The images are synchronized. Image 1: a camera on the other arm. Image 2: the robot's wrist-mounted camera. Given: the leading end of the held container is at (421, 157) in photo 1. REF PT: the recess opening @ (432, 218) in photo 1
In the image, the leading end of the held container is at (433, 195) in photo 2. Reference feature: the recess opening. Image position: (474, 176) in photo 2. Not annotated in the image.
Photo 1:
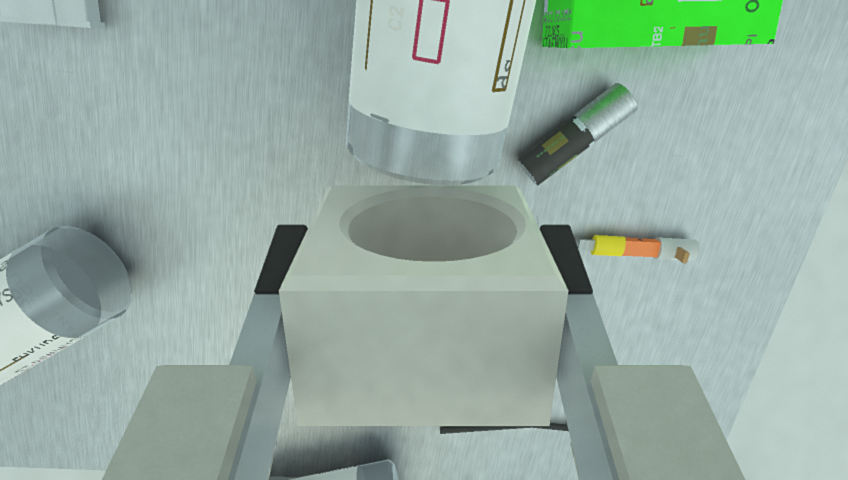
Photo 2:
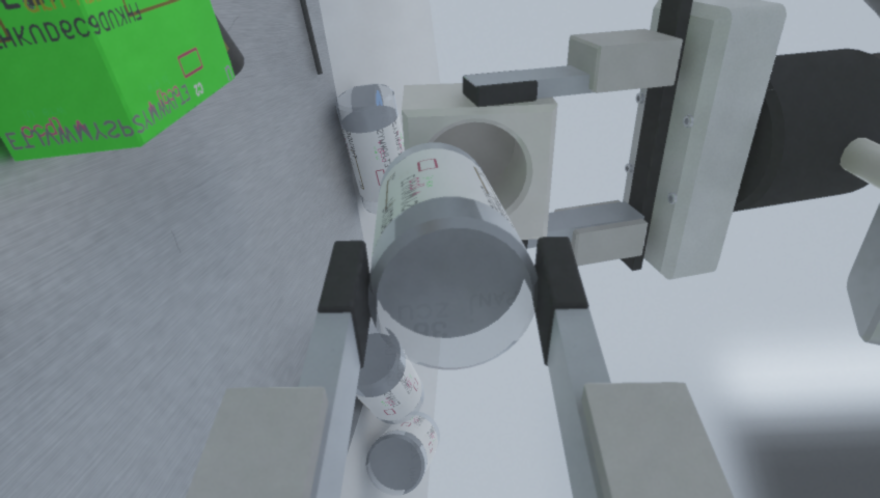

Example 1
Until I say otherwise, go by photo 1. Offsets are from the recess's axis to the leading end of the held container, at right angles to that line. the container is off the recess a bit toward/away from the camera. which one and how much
away, 17 mm
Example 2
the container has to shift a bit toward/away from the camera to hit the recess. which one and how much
toward, 17 mm
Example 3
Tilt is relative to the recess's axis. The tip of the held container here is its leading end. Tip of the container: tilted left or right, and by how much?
Left by 8°
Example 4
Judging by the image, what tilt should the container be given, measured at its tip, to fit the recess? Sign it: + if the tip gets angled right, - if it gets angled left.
8°
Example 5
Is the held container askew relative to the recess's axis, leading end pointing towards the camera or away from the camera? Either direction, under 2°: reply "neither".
away
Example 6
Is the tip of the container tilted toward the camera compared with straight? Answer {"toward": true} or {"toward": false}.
{"toward": false}
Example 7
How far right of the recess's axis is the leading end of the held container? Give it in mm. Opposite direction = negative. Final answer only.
-3
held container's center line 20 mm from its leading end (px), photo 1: (433, 81)
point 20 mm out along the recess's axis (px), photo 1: (433, 139)
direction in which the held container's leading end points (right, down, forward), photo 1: [-0.14, 0.86, 0.48]
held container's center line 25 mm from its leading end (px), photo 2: (437, 216)
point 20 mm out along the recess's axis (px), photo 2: (479, 197)
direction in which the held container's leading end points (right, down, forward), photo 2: [-0.07, -0.39, 0.92]
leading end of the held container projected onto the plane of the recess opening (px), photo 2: (432, 183)
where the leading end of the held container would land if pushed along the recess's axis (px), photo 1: (421, 195)
